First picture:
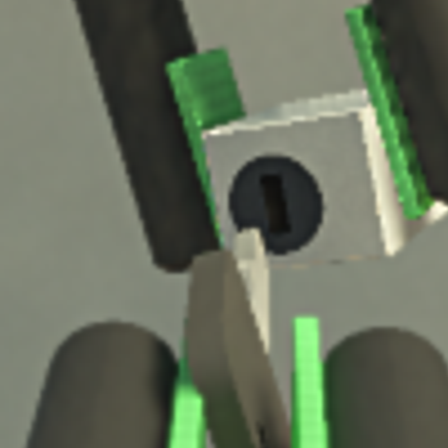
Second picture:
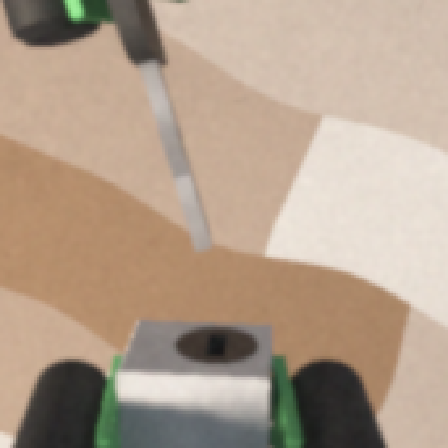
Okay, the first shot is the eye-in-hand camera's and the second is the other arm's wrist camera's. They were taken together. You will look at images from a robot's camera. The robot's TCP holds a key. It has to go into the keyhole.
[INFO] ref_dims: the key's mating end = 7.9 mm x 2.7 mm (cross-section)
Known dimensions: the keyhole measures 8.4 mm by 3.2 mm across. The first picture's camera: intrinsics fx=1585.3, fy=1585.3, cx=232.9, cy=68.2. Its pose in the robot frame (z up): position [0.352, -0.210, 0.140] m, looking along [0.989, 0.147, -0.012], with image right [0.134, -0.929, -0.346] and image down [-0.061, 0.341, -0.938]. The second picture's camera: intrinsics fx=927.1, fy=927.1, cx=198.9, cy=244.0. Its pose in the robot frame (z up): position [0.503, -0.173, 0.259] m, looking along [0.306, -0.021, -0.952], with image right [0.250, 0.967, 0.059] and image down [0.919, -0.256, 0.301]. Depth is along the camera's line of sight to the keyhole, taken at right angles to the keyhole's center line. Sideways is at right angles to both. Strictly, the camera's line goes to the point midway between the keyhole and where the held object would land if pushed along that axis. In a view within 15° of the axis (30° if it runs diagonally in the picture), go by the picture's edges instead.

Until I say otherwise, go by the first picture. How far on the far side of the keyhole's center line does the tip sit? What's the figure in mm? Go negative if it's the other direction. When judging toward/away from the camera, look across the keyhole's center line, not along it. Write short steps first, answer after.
The first picture: tip at [249, 238], keyhole at [275, 204]
The second picture: tip at [204, 249], keyhole at [216, 344]
Let g be the gap along the axis, d the offset away from the first picture's camera, and s the offset downward in the first picture
s ≈ 2.3 mm
In the first picture it looks 4.9 mm out along the axis: 0.39 g + 0.92 d - 0.01 s = 4.9
In the second picture it looks 15.3 mm out along the axis: 0.9 g + 0.11 d + 0.42 s = 15.3
Solving: g = 16.1 mm, d = -1.5 mm
Final answer: -1.5

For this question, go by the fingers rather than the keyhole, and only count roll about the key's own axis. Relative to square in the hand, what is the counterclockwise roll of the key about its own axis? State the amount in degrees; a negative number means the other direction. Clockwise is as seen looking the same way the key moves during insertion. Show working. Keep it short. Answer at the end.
Across its tip, its midline runs from [239, 241] to [259, 236]
Square in the fingers, that would run from [239, 238] to [260, 239]
So it's rolled about 18° counterclockwise
Final answer: 18

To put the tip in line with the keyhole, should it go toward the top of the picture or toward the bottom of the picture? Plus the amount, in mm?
up, 2.3 mm

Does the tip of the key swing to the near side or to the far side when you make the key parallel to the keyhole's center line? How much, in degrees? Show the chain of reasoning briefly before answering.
Tip at [249, 238]
50 mm back along its center line: [245, 436]
If it were straight, that would be at [64, 343]
The difference has a component of 95.5 px to the near side
At about 9.02 px/mm, that's 95.5 / 9.02 = 10.6 mm
Its tail end leans asin(10.6 / 50) = 12° that way, so its tip points to the far side
Final answer: near side, 12°
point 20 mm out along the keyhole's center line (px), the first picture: [220, 234]
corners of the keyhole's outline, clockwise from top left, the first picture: [259, 176], [280, 173], [292, 233], [270, 235]
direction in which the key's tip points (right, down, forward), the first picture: [0.02, -0.28, 0.96]
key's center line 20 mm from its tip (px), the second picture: [169, 129]
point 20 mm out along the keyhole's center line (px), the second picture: [217, 230]
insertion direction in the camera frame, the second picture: [0.00, 0.94, 0.34]
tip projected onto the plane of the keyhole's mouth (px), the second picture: [204, 339]
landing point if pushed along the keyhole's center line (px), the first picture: [292, 214]

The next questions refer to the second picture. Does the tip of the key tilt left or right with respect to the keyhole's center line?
right

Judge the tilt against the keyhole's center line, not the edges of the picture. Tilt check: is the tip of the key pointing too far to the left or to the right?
right
